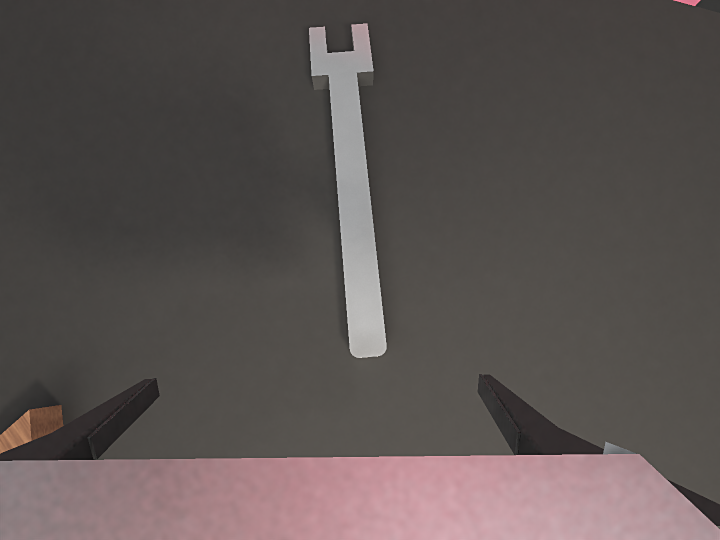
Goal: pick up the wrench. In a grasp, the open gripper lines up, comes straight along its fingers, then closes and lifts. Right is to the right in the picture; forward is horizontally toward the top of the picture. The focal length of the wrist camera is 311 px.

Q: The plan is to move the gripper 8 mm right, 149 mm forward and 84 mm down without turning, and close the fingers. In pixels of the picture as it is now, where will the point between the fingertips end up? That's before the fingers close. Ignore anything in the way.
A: (353, 150)

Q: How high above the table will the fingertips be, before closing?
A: 8 mm

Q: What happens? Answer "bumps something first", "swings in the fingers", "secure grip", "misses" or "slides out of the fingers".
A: secure grip
